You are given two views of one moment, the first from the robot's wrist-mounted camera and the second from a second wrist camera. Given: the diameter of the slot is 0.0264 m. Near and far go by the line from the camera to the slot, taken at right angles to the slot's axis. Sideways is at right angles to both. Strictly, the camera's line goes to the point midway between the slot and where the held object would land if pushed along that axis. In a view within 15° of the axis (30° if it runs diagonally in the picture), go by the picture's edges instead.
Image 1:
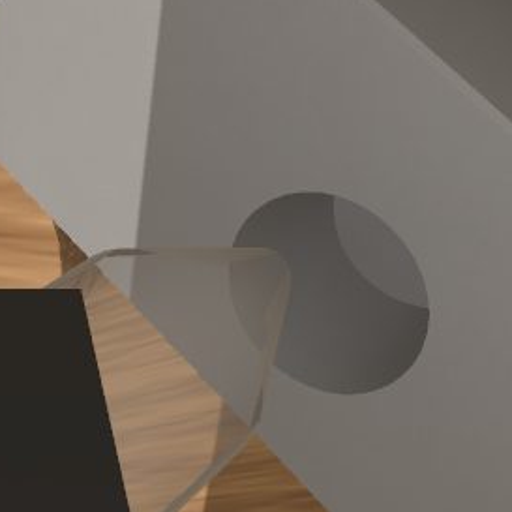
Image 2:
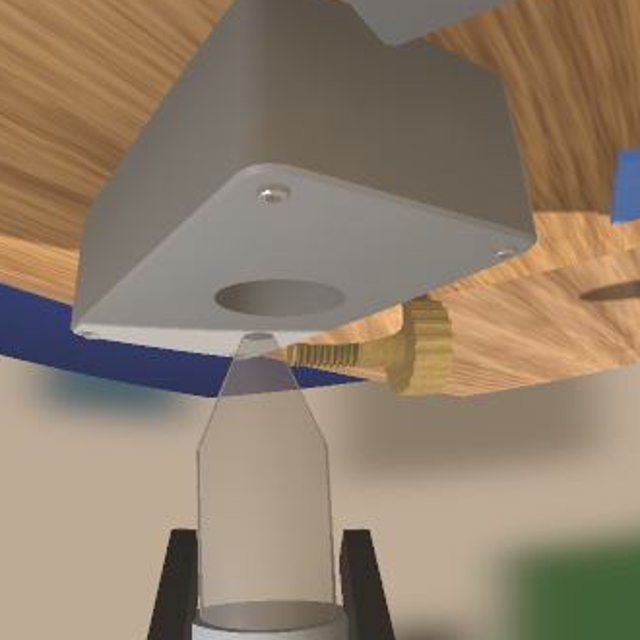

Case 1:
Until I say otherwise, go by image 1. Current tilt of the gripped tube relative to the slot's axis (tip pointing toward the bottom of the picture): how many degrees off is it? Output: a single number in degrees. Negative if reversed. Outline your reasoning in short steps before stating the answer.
Tip at [266, 272]
20 mm back along its center line: [170, 348]
If it were straight, that would be at [168, 340]
The difference has a component of 7.3 px toward the bottom of the picture
At about 9.49 px/mm, that's 7.3 / 9.49 = 0.8 mm
Its back end leans asin(0.8 / 20) = 2° that way, so its tip points toward the top of the picture
So: -2
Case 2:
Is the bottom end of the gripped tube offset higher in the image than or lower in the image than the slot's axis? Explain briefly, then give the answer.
Tip at [266, 272], slot at [322, 296]
Gap along the axis ≈ 6.5 mm
Pushed straight in, it lands at [295, 253]
Its miss has a component of 50.8 px toward the top of the picture
Scale that way ≈ 8.33 px/mm
Offset = 50.8 / 8.33 = 6.1 mm
So: higher
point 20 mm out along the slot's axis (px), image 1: [232, 364]
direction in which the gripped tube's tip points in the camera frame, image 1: [0.66, -0.44, 0.61]
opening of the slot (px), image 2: [280, 300]
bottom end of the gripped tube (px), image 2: [258, 336]
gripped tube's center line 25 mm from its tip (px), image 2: [262, 459]
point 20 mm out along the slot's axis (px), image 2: [280, 399]
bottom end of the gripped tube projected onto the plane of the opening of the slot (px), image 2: [258, 305]
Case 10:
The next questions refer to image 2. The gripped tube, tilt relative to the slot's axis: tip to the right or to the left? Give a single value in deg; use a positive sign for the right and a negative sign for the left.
-2
